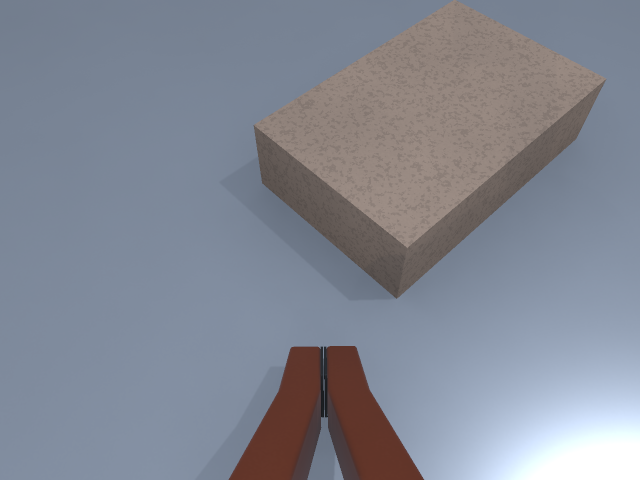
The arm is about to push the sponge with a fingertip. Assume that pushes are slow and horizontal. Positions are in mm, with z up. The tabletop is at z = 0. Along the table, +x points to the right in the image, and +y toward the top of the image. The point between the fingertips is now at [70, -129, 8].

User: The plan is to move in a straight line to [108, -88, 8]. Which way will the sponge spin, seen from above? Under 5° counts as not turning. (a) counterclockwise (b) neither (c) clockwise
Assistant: a
